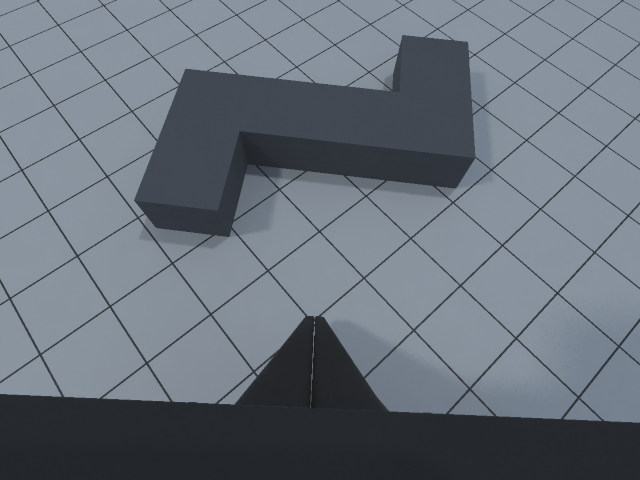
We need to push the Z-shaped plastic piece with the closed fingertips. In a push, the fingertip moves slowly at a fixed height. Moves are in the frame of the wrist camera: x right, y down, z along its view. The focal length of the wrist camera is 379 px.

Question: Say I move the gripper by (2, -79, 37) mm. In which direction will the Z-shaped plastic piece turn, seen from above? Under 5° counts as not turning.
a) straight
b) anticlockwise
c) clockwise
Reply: a

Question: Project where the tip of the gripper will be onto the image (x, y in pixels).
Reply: (320, 109)

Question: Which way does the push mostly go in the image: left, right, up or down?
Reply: up

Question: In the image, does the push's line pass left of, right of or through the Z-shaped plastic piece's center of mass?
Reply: Through it
